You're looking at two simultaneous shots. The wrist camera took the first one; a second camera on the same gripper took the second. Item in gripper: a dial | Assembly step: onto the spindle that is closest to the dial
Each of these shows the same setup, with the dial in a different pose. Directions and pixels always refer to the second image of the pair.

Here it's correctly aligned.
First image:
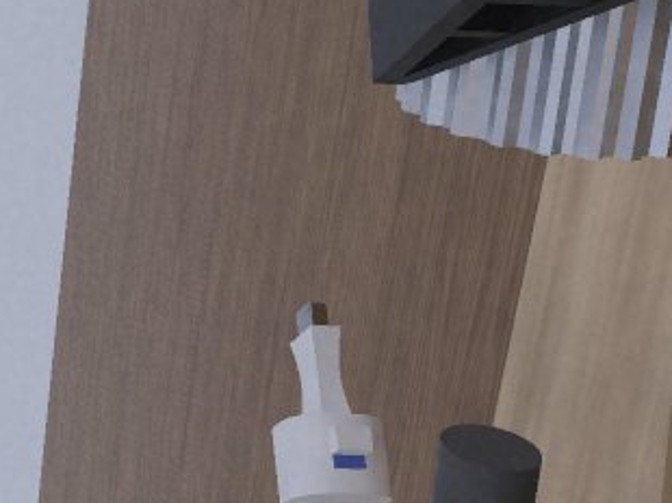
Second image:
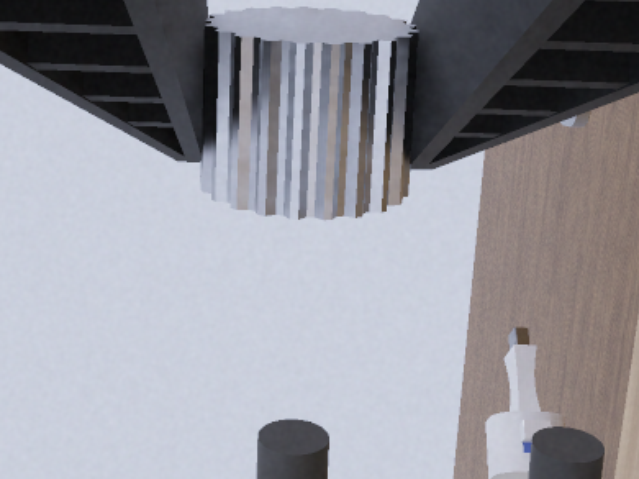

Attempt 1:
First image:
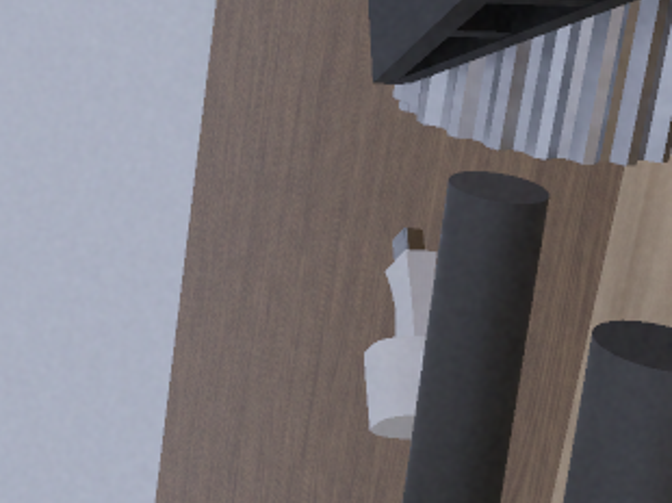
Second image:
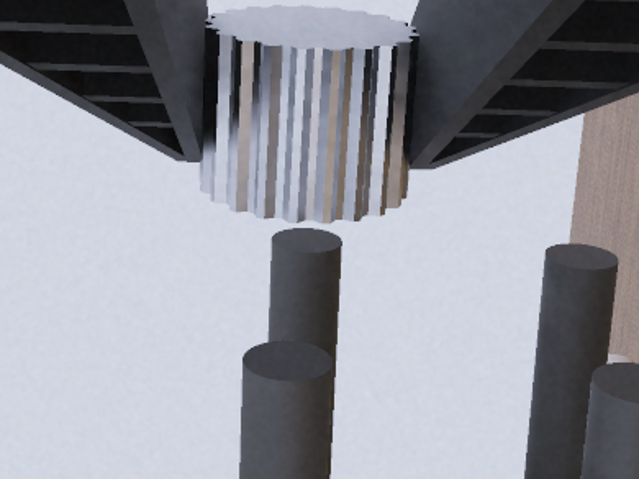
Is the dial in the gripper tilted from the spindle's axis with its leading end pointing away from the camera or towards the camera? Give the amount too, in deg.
1.3° away
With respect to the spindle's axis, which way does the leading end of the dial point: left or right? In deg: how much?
0.7° left
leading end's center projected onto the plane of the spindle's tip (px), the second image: (299, 261)
